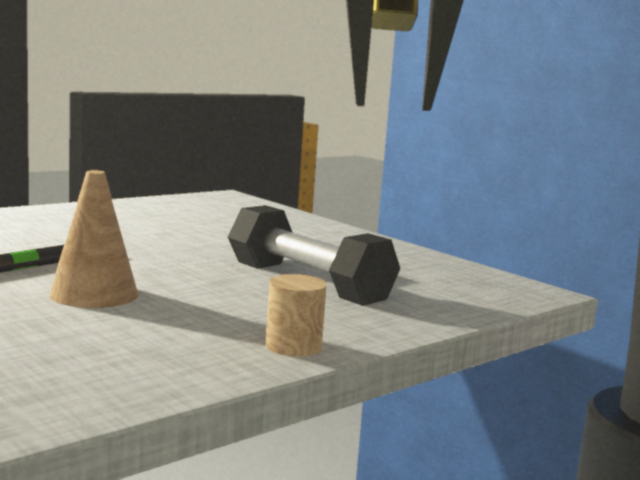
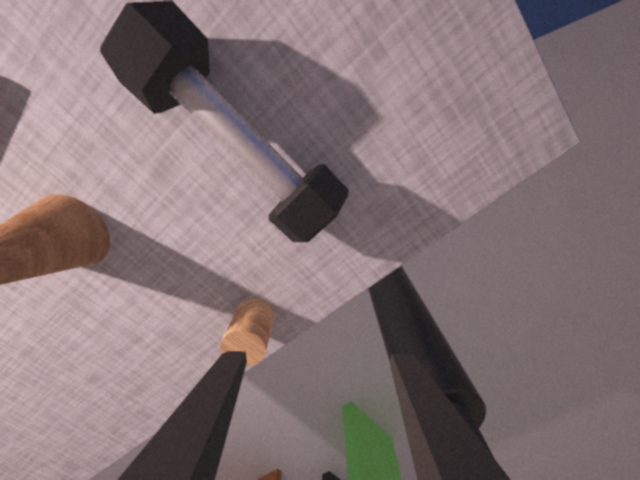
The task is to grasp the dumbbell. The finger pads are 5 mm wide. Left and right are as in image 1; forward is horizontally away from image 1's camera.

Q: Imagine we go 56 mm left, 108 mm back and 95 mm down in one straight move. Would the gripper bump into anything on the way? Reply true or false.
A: false
